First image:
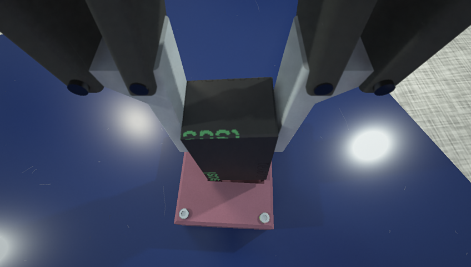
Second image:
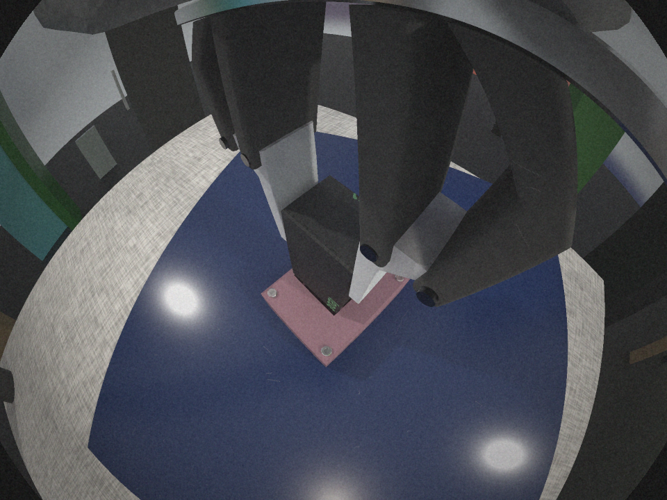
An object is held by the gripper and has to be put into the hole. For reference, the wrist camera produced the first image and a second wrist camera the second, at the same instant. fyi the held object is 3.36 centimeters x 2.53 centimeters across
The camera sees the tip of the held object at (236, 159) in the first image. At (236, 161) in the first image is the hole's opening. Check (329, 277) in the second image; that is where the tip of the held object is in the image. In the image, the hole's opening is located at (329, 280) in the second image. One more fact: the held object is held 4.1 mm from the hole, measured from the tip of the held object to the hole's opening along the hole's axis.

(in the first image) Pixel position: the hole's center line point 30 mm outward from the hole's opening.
(237, 143)
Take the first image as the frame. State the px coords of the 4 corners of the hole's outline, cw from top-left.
(211, 141), (263, 143), (264, 183), (207, 181)
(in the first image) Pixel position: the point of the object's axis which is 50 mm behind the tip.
(230, 120)
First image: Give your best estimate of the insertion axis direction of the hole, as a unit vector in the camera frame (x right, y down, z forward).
[0.00, 0.43, 0.90]
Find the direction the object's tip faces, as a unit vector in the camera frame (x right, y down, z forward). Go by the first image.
[0.07, 0.44, 0.89]
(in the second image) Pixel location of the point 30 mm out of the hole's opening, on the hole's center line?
(330, 256)
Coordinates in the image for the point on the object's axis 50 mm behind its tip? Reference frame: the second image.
(337, 233)
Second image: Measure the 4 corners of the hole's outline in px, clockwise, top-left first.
(293, 275), (325, 249), (365, 286), (334, 315)
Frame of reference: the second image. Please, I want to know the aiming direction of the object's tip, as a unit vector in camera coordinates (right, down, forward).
[-0.08, 0.45, 0.89]
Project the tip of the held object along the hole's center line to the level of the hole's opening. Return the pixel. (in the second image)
(329, 280)
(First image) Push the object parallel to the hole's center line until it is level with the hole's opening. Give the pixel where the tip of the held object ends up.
(236, 161)
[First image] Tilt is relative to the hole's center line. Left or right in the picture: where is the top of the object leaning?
Left
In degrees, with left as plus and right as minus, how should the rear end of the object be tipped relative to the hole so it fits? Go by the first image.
-4°
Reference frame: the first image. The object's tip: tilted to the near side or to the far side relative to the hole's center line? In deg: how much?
Near side, 1°
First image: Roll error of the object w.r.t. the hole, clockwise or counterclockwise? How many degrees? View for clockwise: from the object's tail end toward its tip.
Counterclockwise, 3°
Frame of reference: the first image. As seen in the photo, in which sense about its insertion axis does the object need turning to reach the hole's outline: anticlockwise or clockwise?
clockwise
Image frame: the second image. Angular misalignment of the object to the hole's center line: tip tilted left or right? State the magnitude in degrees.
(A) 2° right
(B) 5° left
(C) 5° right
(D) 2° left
D
